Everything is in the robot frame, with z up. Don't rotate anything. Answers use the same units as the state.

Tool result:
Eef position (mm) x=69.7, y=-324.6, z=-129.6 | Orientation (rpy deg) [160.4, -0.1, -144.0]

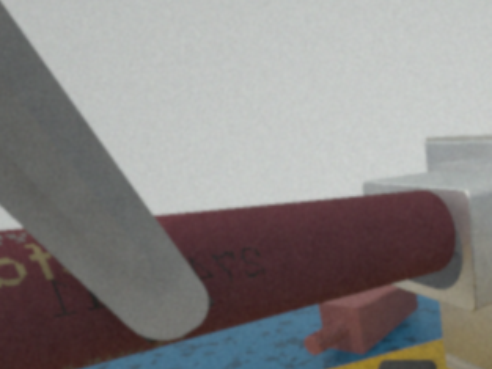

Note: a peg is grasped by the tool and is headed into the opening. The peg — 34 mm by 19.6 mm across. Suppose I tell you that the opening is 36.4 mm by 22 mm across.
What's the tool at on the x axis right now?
69.7
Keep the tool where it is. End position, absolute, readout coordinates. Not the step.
x=69.7, y=-324.6, z=-129.6
